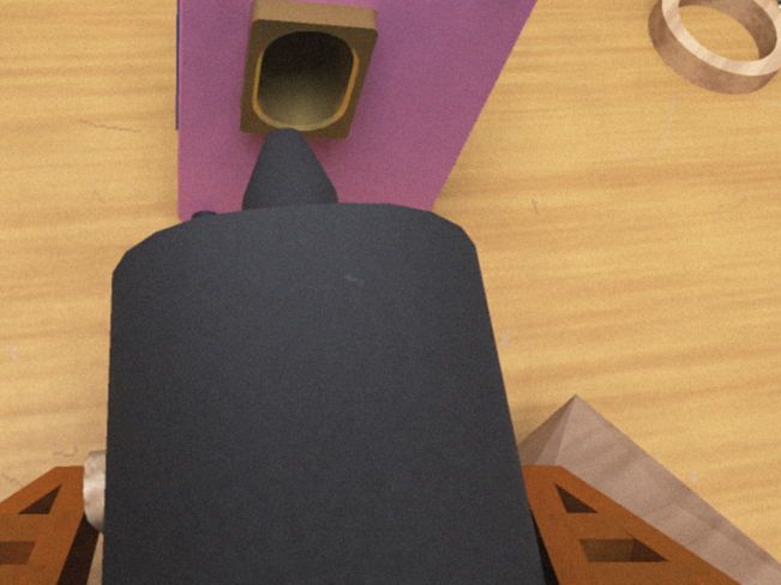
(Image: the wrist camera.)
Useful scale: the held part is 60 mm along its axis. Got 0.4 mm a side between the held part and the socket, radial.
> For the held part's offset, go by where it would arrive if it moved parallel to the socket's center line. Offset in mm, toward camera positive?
0.7 mm

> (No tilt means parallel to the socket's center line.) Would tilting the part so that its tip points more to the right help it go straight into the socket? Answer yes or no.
yes

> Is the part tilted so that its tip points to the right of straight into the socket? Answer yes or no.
no

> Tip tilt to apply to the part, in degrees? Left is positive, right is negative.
-3°

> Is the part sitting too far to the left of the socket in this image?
Yes

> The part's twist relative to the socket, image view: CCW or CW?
CCW

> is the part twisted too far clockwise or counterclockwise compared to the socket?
counterclockwise

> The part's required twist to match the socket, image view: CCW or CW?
CW
